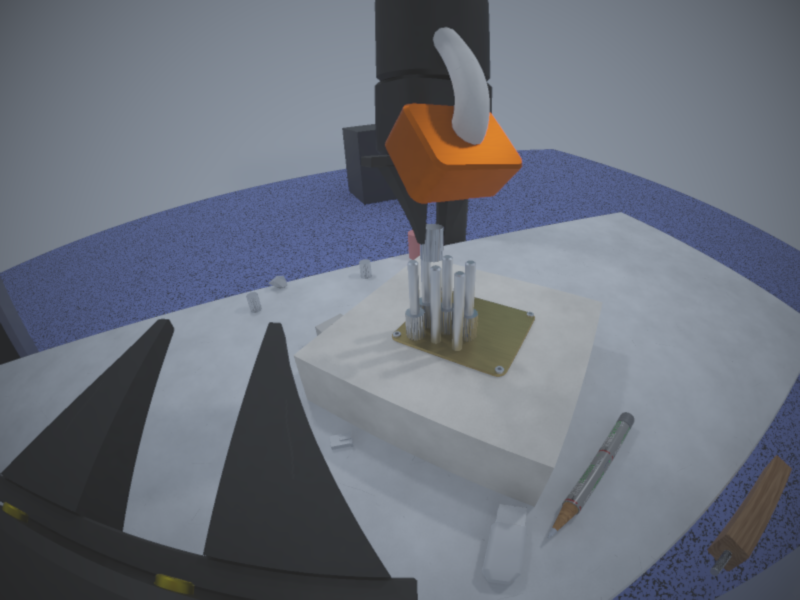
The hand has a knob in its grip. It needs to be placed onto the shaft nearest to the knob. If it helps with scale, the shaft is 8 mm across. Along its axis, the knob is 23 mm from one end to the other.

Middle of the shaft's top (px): x=435, y=267
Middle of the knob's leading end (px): x=431, y=258
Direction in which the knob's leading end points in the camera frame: [0.02, 0.89, 0.45]
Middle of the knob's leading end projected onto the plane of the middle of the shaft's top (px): x=431, y=269
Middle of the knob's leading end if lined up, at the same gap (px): x=435, y=256
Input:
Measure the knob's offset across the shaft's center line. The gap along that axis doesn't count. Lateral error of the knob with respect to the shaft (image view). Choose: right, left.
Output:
Left
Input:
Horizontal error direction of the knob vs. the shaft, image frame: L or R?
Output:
L
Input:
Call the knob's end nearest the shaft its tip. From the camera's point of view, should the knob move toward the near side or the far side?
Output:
Toward the far side.
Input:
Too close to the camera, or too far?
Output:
Too close.
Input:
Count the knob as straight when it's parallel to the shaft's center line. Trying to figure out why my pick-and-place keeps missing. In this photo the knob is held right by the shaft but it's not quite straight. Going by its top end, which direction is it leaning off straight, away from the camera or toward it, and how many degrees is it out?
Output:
Away from the camera, 6°
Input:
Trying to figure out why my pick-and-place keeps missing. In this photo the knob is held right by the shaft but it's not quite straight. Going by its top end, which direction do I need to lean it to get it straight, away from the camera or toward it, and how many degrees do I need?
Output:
Toward the camera, 6°
